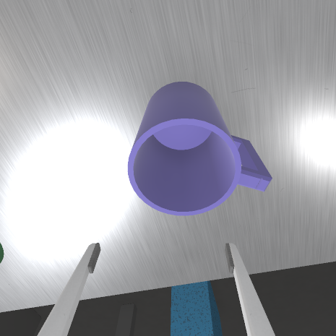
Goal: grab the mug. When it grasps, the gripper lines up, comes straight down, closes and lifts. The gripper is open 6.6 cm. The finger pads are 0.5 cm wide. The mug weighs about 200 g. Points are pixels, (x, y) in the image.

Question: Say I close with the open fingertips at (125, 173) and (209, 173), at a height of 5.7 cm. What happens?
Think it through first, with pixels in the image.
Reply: Way in: a finger hits the mug at (218, 201).
Answer: A finger hits the mug on the way in.
